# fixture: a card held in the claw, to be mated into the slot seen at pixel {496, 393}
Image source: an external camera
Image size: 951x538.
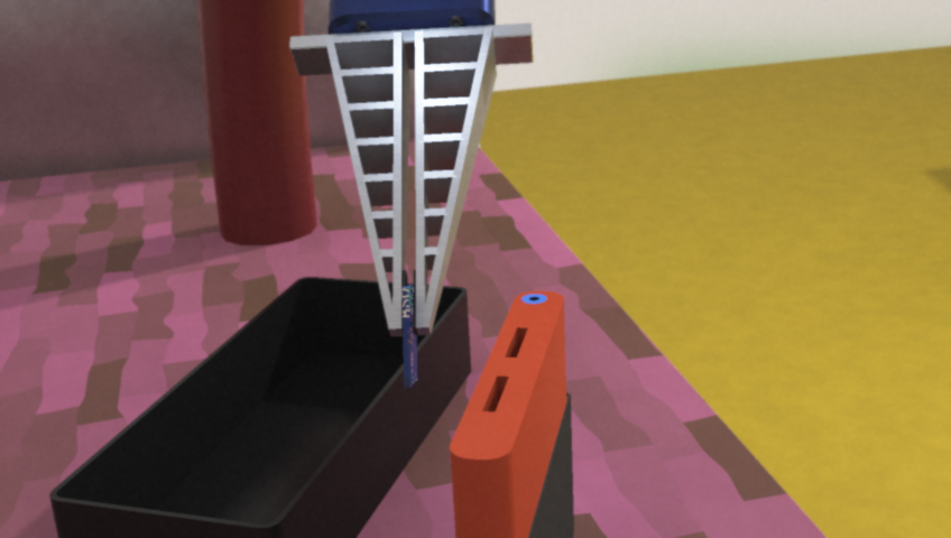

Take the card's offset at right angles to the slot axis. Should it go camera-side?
No.
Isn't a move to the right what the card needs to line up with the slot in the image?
Yes
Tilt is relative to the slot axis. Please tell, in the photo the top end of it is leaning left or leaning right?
right
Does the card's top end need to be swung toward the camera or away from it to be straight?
The top end needs to be swung toward the camera.
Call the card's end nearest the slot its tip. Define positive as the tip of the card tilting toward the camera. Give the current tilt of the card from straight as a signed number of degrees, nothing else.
19.8
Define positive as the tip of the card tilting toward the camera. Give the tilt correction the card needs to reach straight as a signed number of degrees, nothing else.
-19.8
